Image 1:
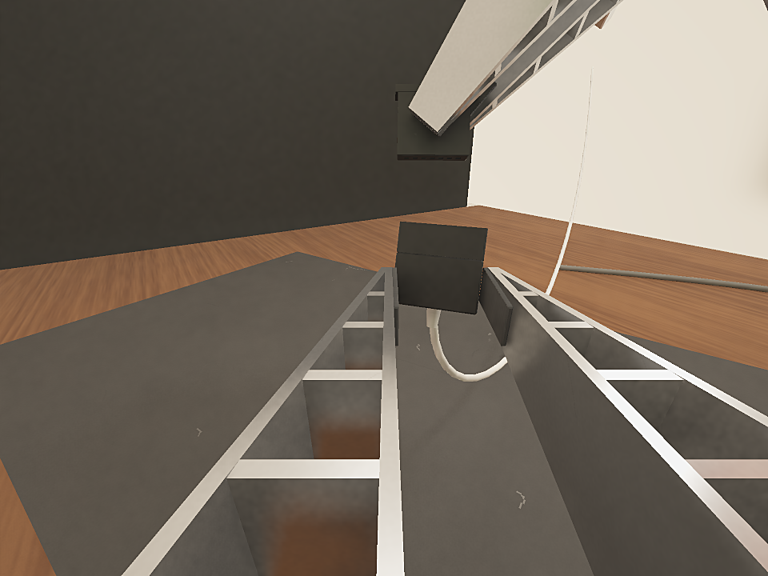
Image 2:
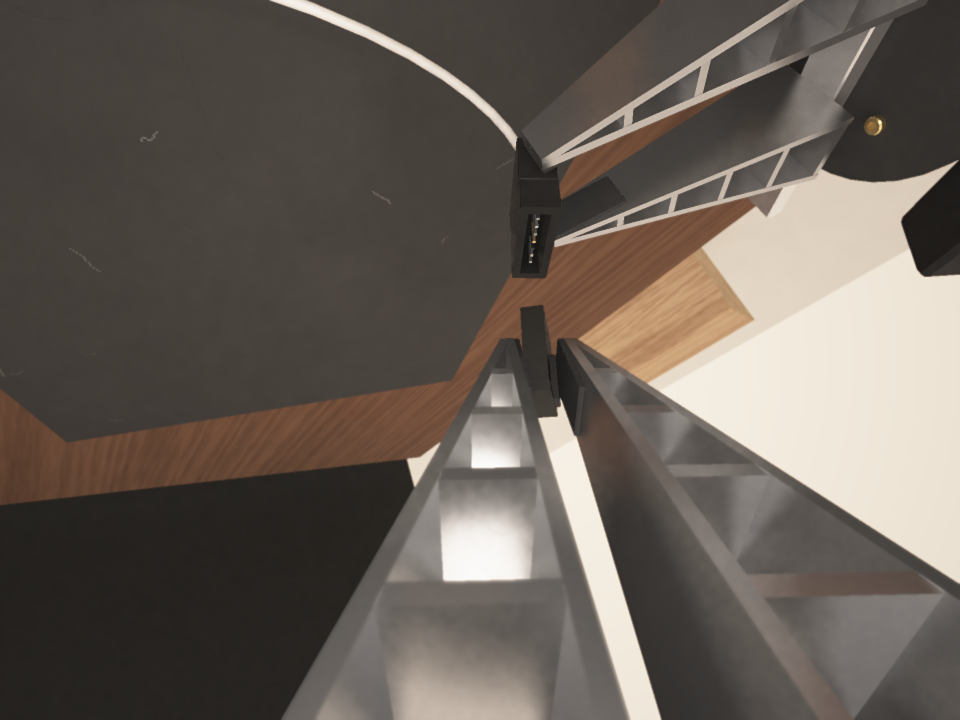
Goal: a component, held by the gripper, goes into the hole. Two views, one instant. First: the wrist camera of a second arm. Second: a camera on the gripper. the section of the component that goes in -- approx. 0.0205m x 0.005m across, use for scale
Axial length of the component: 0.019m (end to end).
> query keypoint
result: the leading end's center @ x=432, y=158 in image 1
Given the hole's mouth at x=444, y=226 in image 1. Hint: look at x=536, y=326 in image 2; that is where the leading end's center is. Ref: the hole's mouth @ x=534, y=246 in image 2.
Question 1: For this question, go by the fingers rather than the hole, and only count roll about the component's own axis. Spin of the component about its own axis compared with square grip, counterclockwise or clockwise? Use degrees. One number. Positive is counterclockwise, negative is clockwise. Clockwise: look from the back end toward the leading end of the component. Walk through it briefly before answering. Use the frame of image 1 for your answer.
Across its leading end, its midline runs from x=397, y=158 to x=467, y=158
Square in the fingers, that would run from x=398, y=160 to x=468, y=155
So it's rolled about 14° counterclockwise
So: 14
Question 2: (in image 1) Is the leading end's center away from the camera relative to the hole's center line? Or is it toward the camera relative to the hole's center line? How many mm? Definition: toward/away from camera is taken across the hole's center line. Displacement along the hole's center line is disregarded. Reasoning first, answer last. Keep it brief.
Image 1: leading end at x=432, y=158, hole at x=444, y=226
Image 2: leading end at x=536, y=326, hole at x=534, y=246
Let g be the gap along the axis, d the offset away from image 1's camera, and s the offset to the right in image 1
s ≈ -5.8 mm
In image 1 it looks 19.2 mm out along the axis: 0.99 g - 0.11 d = 19.2
In image 2 it looks -0.7 mm across the axis (right is positive): -1.0 d + 0.03 s = -0.7
Solving: g = 19.5 mm, d = 0.5 mm
So: Away, 0.5 mm
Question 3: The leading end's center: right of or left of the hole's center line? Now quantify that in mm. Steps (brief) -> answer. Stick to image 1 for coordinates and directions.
Leading end at x=432, y=158, hole at x=444, y=226
Gap along the axis ≈ 19.4 mm
Pushed straight in, it lands at x=424, y=225
Its miss has a component of 19.6 px left
Scale that way ≈ 3.41 px/mm
Offset = 19.6 / 3.41 = 5.7 mm
So: Left, 5.7 mm
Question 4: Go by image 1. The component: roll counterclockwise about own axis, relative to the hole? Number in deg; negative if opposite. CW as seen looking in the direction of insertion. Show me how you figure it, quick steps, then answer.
Across its leading end, its midline runs from x=397, y=158 to x=467, y=158
Matched to the hole, that would run from x=398, y=160 to x=468, y=155
So it's rolled about 14° counterclockwise
So: 14
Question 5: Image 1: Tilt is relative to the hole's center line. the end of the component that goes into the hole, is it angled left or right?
right
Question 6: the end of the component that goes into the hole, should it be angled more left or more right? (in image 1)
left
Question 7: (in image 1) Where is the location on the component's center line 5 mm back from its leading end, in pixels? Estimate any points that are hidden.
x=432, y=140
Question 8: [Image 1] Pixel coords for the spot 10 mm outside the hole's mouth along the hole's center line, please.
x=448, y=192
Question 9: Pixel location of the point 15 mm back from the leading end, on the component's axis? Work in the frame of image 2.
x=540, y=386
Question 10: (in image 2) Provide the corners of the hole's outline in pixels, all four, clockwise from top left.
x=528, y=214, x=551, y=214, x=539, y=273, x=519, y=273
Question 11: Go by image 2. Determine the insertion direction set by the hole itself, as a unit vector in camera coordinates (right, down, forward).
[0.00, -0.89, 0.46]
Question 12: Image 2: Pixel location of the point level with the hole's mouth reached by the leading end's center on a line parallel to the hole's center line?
x=532, y=262
